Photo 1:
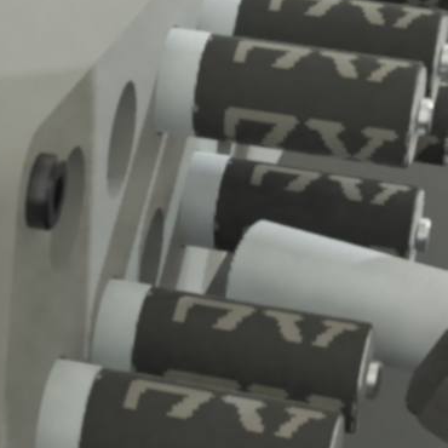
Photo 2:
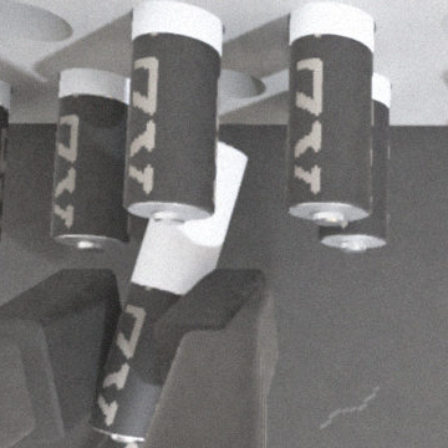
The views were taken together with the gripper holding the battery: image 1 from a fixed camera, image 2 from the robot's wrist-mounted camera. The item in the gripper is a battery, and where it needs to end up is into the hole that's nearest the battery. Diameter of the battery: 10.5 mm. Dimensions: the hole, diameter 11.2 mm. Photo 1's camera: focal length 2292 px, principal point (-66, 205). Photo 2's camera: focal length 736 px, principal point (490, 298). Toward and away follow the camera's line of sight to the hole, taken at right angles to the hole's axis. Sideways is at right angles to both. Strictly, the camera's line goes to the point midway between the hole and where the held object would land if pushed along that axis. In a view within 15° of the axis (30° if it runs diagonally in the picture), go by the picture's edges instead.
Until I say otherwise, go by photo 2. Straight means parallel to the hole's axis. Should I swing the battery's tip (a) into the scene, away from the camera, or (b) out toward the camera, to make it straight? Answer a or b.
a

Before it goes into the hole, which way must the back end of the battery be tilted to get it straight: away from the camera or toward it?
The back end must be tilted 6° toward the camera.

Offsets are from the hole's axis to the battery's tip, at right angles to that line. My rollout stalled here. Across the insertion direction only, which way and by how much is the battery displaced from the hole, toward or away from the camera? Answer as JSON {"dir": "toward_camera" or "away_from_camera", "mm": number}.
{"dir": "toward_camera", "mm": 0.8}

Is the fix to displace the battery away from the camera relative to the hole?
Yes

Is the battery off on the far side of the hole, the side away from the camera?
No

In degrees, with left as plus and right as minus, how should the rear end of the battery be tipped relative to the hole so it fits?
-13°

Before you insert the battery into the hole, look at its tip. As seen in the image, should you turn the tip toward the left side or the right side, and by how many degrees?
The left side, 13 degrees

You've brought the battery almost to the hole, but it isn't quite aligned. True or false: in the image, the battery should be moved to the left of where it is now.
False

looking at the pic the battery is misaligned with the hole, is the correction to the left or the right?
to the right
